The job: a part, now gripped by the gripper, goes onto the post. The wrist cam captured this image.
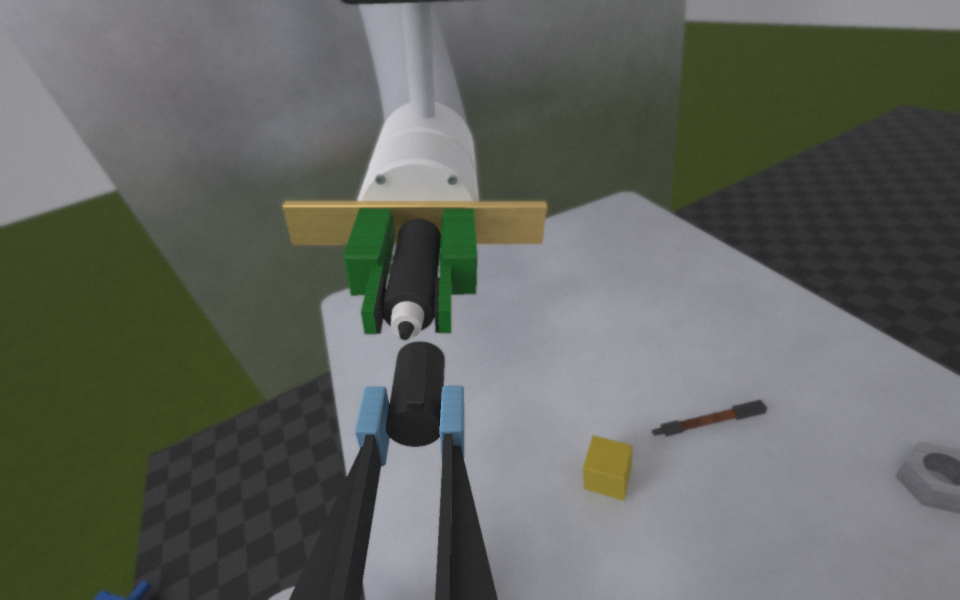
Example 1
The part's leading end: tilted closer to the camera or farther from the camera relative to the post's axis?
Farther
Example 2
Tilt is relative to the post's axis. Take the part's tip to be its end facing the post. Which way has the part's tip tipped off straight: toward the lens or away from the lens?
Away from the lens, by 2°.
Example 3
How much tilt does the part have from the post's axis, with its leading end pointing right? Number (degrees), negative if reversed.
0
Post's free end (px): [404, 336]
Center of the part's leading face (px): [421, 358]
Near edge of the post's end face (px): [405, 332]
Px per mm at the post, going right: 2.8
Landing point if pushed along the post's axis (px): [423, 336]
